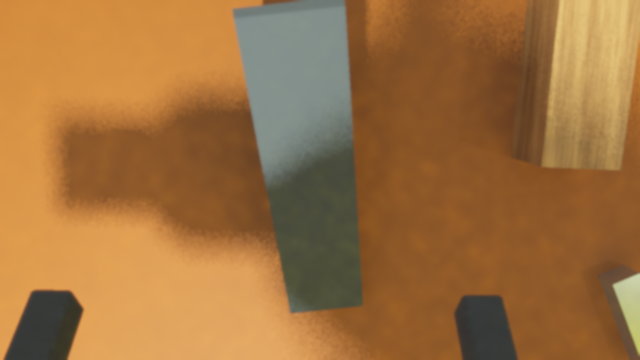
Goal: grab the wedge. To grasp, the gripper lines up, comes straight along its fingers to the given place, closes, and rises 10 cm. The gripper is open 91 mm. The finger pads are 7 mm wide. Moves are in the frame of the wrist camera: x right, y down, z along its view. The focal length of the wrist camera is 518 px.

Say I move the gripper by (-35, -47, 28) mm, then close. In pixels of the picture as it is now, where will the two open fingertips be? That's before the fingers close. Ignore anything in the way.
(4, 119) and (314, 124)

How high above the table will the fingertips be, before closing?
7 mm

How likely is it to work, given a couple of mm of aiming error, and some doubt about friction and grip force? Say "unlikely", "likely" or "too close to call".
unlikely

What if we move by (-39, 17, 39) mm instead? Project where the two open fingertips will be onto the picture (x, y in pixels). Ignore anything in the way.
(14, 324) and (302, 327)

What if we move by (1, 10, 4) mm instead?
(91, 336) and (456, 340)
